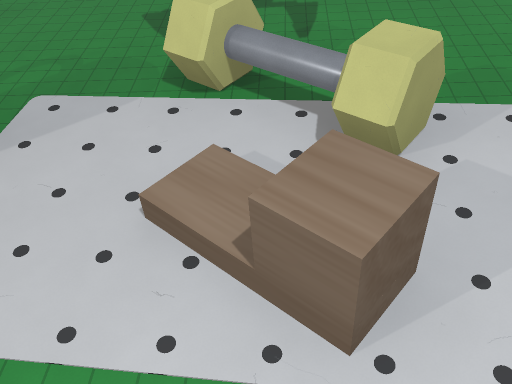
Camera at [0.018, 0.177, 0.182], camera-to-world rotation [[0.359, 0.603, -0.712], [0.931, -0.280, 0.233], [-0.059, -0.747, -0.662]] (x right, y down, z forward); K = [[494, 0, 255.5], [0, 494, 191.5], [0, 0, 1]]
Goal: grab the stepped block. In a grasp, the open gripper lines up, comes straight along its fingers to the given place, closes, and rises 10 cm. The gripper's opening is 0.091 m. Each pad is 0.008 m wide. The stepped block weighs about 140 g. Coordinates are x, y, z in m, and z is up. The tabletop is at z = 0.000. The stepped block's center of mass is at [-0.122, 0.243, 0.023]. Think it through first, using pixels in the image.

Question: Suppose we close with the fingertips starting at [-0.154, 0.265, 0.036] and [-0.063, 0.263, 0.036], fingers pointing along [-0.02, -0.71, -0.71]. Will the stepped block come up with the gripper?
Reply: Open fingertips: [316, 152] and [424, 296]
Their height above the table: 0.036 m
Way in: clear.
The fingers overlap it by 0.033 m from their tips.
Width at the pads: 0.057 m
Once gripped, the pads press on it about 15° from head-on.
Weight: about 140 g
Center of mass: [301, 227]
The pads can hold that.
Answer: Yes.
